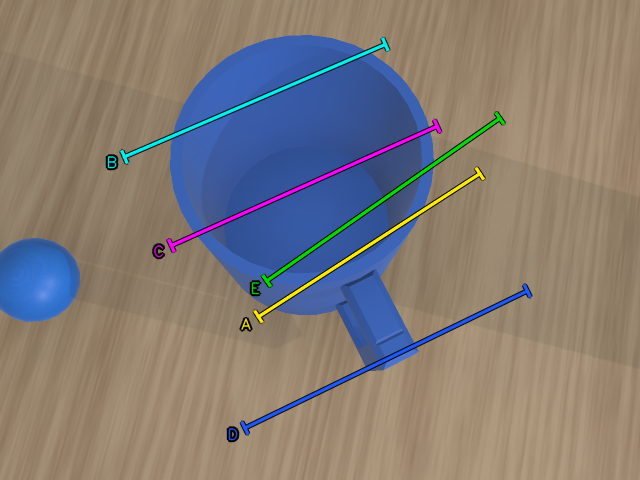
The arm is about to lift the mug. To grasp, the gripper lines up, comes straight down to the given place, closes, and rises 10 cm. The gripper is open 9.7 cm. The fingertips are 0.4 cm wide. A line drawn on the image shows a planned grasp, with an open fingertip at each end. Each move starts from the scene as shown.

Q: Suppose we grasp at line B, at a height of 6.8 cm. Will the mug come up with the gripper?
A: No.

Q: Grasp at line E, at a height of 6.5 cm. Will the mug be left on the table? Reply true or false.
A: true
